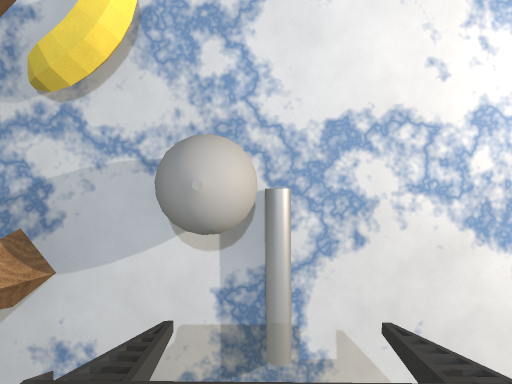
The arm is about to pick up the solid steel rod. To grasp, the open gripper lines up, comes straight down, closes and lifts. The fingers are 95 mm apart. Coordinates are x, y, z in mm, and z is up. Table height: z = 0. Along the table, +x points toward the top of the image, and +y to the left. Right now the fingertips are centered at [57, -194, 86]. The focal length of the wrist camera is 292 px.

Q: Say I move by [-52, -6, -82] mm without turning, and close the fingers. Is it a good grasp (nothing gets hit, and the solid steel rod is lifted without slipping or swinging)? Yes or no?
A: Yes

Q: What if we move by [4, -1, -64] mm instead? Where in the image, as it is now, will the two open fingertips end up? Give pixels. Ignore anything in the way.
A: [201, 274] and [342, 275]

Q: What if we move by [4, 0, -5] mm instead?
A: [176, 311] and [377, 313]
